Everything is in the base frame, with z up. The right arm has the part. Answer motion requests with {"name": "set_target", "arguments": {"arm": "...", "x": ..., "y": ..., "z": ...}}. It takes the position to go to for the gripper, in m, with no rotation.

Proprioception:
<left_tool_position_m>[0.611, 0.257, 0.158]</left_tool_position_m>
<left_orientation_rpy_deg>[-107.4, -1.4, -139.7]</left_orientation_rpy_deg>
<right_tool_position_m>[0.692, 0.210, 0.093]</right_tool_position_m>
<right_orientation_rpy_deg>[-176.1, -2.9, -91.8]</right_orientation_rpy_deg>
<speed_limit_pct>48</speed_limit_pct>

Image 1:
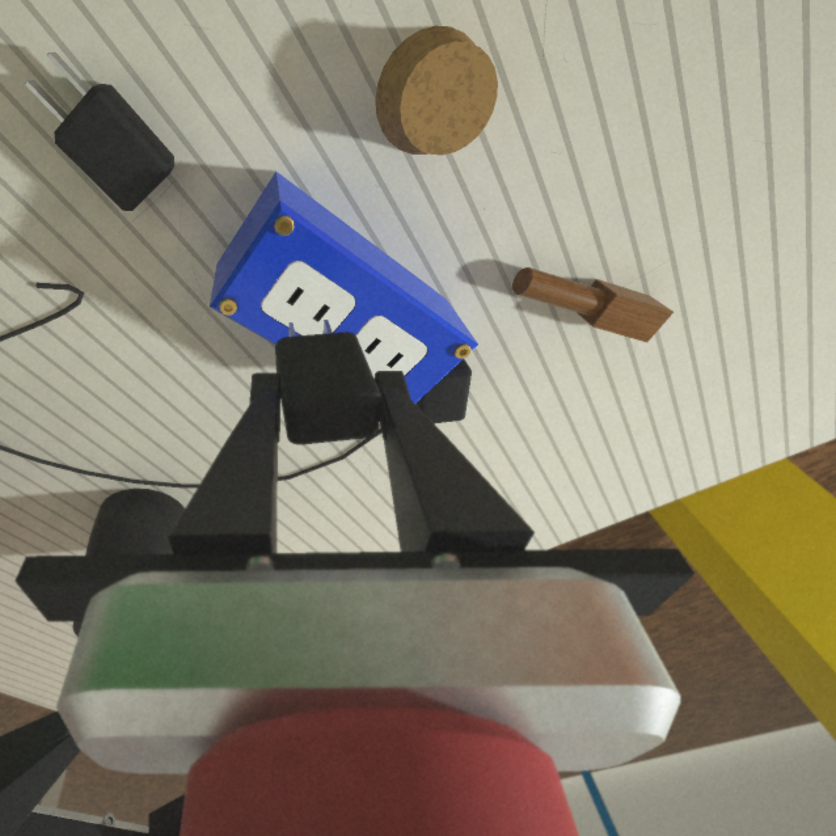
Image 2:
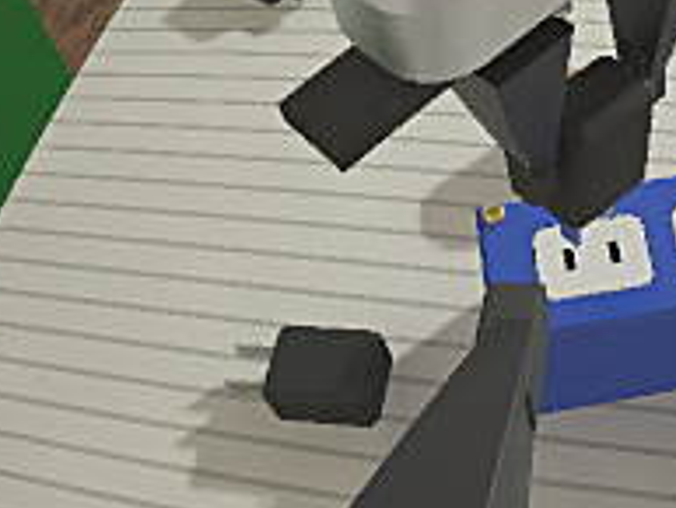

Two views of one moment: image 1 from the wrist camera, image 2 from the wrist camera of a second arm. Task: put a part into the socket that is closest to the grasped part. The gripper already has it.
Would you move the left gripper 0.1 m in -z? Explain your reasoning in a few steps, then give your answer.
Now at [0.611, 0.257, 0.158]
Move by [0.000, 0.000, -0.100]
x: 0.611 + 0.000 = 0.611
y: 0.257 + 0.000 = 0.257
z: 0.158 - 0.100 = 0.058
So: {"name": "set_target", "arguments": {"arm": "left", "x": 0.611, "y": 0.257, "z": 0.058}}
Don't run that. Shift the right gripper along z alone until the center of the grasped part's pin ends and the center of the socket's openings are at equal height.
{"name": "set_target", "arguments": {"arm": "right", "x": 0.692, "y": 0.210, "z": 0.077}}
